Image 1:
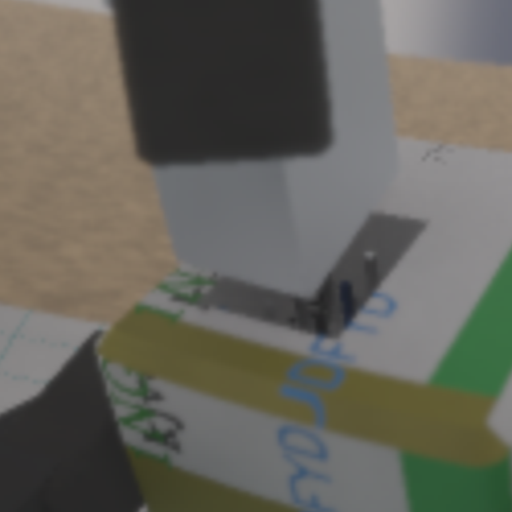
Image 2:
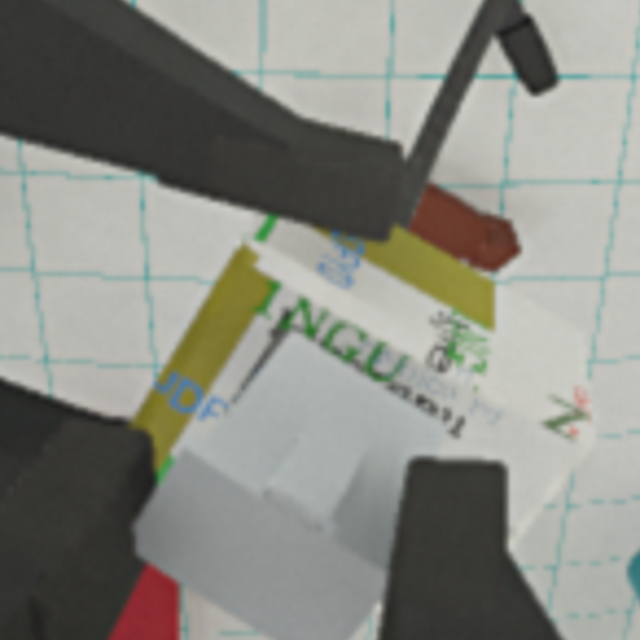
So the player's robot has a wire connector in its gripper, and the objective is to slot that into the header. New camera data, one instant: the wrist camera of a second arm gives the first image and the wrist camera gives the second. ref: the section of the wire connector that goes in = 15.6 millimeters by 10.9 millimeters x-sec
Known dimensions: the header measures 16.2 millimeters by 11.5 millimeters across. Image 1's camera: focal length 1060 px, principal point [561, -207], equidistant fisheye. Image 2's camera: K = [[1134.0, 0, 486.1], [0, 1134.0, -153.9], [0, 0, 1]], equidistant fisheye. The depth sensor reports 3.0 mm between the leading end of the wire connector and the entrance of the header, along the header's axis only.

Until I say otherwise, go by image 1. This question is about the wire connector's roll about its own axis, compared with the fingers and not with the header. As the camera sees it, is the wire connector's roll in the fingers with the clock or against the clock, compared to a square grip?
with the clock
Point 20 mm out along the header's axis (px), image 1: [284, 11]
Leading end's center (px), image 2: [341, 420]
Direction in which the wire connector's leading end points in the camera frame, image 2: [0.15, 0.00, 0.99]
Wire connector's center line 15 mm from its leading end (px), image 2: [289, 507]
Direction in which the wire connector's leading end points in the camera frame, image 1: [0.02, 0.96, 0.28]

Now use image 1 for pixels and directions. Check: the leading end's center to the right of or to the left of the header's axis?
Left

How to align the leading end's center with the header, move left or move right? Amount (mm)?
1.3 mm right
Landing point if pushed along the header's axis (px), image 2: [346, 404]

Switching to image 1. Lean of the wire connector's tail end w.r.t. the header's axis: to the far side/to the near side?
Near side

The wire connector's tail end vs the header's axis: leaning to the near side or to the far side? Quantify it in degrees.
7° to the near side
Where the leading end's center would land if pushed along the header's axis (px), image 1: [298, 251]
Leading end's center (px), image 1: [292, 218]
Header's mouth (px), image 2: [328, 415]

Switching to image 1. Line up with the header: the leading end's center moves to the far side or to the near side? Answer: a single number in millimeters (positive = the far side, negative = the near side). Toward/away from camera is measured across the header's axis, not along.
-1.7

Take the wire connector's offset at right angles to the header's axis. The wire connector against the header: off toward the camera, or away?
away
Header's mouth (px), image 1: [317, 262]

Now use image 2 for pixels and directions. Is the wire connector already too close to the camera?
Yes

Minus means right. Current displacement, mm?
-1.2 mm

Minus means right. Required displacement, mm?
1.2 mm
